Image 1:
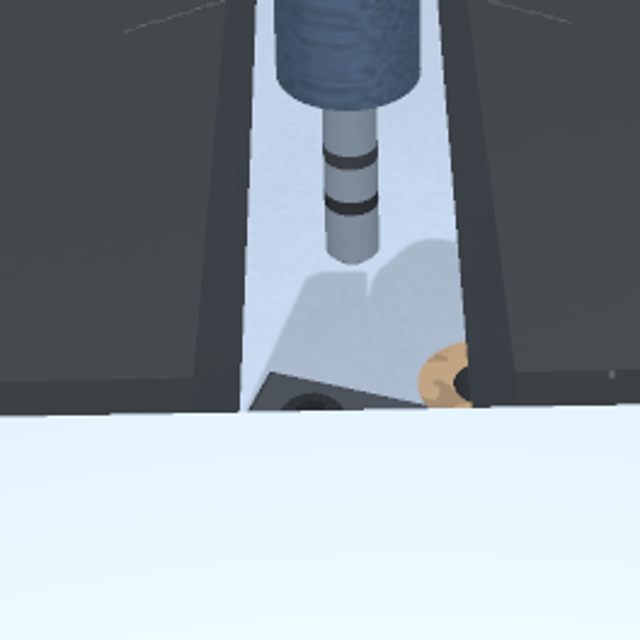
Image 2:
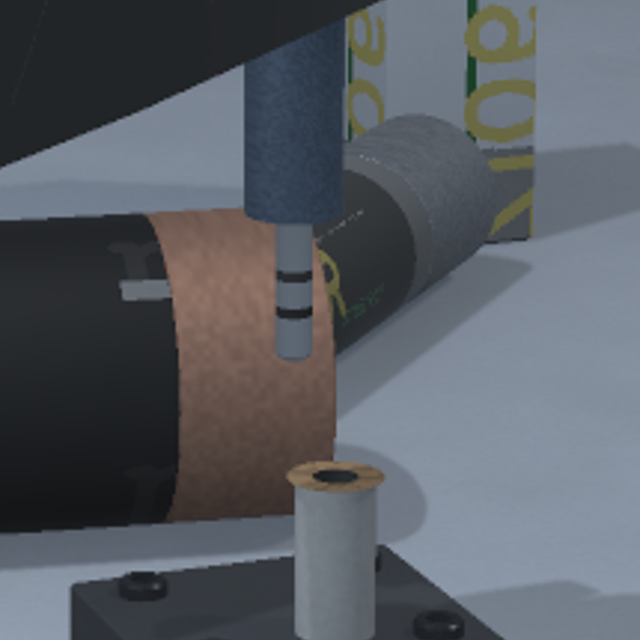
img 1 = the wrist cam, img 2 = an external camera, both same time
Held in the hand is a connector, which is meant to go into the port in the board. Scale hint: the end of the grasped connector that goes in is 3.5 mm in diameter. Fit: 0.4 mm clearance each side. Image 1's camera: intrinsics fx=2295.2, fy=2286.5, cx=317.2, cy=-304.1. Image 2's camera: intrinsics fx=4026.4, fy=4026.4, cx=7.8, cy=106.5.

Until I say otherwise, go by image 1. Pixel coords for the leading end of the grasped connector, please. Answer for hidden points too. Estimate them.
(352, 253)
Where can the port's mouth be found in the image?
(485, 384)
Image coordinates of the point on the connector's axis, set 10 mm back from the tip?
(349, 124)
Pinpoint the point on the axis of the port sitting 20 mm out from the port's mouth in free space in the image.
(487, 128)
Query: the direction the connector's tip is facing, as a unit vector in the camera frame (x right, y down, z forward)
[0.02, 0.92, 0.39]
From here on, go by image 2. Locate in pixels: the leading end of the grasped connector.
(293, 357)
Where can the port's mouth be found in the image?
(335, 476)
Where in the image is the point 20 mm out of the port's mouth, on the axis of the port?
(336, 266)
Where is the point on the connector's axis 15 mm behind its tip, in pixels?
(294, 201)
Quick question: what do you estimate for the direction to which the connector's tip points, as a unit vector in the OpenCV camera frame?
[0.01, 0.97, 0.23]
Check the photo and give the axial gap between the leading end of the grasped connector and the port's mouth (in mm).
8.9 mm
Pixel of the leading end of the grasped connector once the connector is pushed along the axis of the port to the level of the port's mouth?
(293, 449)
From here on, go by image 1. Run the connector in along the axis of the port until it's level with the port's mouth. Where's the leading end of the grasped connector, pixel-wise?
(355, 362)
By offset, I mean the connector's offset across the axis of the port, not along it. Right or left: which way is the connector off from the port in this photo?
It's off to the left.
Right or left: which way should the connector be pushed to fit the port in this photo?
It should be pushed to the right.
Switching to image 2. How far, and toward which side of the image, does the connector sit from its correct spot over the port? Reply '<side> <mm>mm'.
left 3.9mm
